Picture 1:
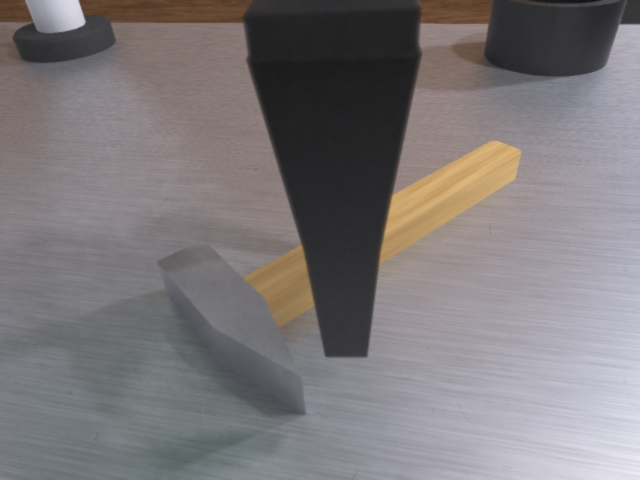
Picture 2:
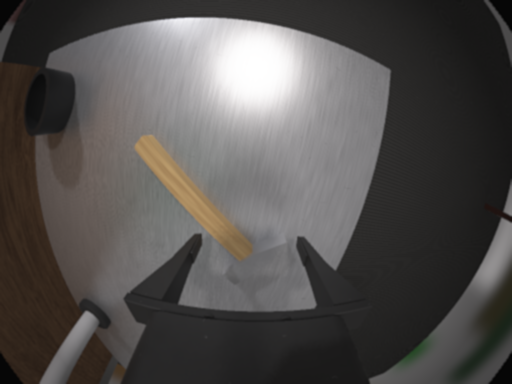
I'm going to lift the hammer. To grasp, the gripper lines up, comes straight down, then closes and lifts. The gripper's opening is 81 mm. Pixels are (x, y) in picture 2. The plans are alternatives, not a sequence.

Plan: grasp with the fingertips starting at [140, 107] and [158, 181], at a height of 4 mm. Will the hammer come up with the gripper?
No

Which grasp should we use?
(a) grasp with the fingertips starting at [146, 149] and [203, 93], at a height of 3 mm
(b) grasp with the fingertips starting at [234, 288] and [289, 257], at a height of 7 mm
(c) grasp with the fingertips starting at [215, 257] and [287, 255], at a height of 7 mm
(c)

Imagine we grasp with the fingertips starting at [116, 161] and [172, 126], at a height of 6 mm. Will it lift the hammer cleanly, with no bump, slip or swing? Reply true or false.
false
